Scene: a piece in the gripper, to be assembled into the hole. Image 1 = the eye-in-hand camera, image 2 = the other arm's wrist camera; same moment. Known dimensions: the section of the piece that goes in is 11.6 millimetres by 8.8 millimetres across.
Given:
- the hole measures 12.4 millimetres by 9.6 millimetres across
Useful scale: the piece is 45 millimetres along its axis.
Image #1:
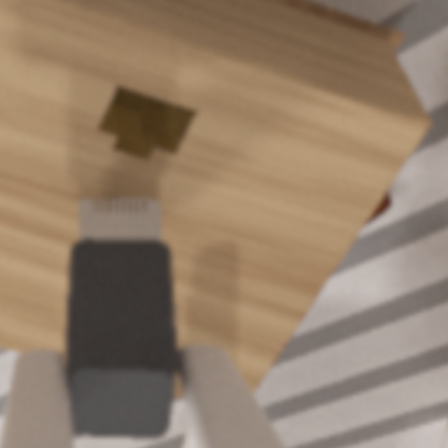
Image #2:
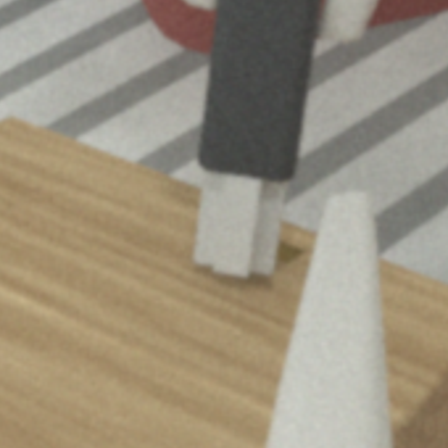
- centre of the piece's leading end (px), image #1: [118, 218]
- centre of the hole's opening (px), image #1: [147, 120]
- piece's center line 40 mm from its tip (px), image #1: [119, 379]
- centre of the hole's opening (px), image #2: [264, 243]
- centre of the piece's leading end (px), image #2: [234, 262]
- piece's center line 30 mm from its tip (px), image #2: [261, 66]
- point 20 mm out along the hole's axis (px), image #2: [290, 127]
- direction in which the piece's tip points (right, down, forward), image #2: [-0.14, 0.91, 0.38]
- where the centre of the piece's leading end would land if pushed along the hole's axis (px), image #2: [231, 275]
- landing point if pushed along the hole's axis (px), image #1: [117, 210]

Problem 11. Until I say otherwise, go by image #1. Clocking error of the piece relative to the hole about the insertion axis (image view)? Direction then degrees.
CCW 21 deg

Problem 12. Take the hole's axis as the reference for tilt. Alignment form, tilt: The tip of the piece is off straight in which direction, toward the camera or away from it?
The tip is off straight by 3° away from the camera.

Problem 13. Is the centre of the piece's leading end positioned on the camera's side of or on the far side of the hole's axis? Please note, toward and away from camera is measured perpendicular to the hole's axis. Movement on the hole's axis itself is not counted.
far side
